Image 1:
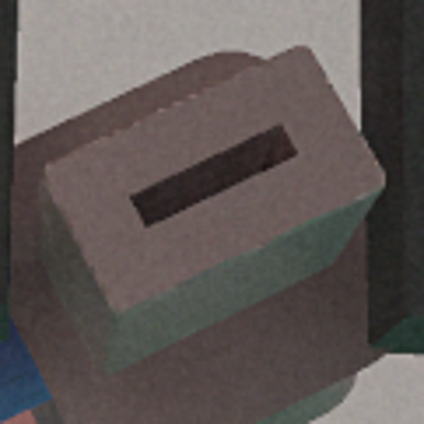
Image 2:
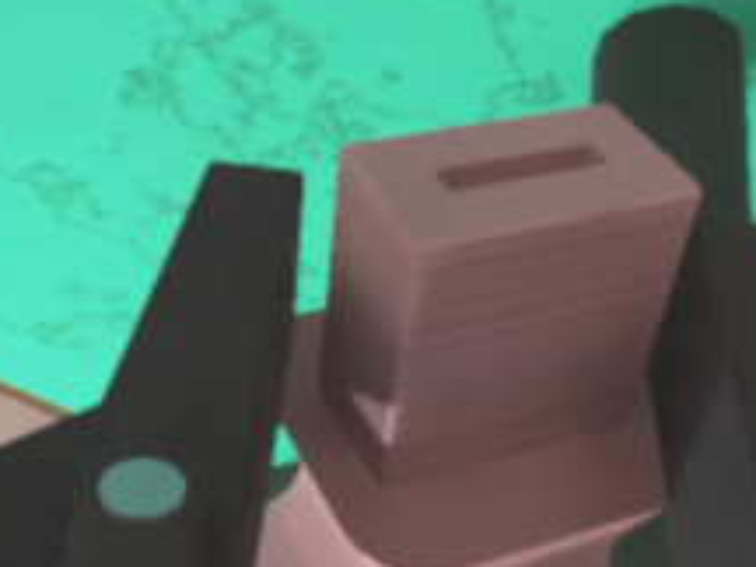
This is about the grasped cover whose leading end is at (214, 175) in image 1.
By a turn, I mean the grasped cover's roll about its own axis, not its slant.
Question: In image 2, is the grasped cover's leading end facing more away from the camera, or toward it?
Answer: toward
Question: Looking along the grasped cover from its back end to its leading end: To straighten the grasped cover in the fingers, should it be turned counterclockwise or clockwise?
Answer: counterclockwise
